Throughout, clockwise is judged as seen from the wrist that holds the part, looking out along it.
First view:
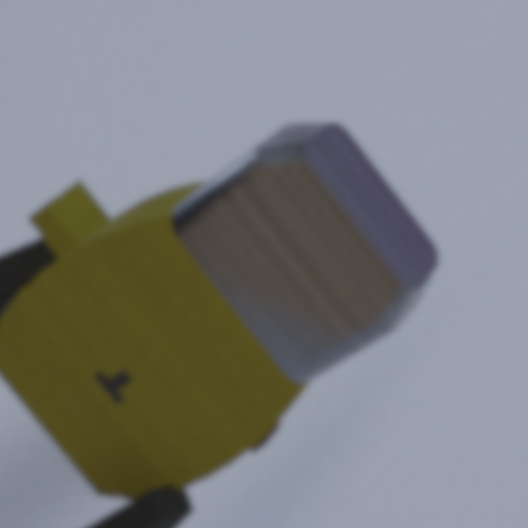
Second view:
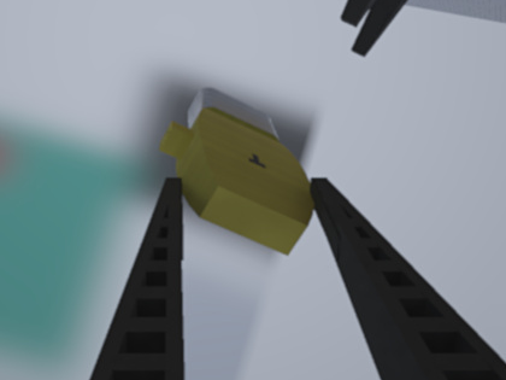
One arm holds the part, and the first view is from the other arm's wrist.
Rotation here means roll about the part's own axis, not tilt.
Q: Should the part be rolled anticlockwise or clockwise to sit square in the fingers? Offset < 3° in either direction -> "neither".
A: Anticlockwise
